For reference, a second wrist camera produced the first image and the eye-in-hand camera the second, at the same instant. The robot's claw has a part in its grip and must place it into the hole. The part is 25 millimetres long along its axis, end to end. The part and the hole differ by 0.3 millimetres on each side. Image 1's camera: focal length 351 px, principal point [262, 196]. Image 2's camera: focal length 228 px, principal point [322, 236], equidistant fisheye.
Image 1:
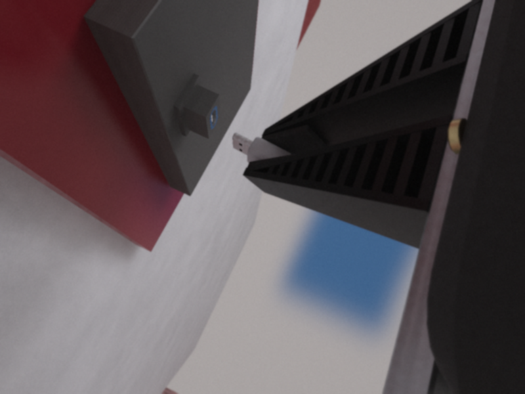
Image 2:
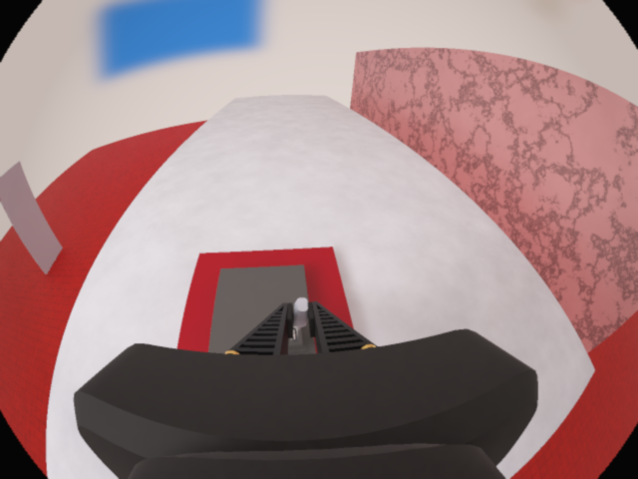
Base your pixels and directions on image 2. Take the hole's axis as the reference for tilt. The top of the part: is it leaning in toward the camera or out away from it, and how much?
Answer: In toward the camera, 4 degrees
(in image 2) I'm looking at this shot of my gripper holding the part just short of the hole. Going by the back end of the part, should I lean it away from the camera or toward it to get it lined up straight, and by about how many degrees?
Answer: Away from the camera, 4°
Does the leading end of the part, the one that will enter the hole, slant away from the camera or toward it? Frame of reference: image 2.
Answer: away
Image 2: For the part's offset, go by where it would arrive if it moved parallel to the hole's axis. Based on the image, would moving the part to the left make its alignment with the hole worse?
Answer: No
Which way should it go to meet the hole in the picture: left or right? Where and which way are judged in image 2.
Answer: Left
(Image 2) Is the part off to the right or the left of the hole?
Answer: It's off to the right.
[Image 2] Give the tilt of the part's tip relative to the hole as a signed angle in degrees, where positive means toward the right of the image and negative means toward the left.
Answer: -5°
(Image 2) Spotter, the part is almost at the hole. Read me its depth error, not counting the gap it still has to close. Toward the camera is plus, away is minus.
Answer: -2.5 mm
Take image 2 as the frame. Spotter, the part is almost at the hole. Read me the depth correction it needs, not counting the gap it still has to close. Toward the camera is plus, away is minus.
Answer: +2.5 mm
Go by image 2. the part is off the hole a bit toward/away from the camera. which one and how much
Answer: away, 2.5 mm
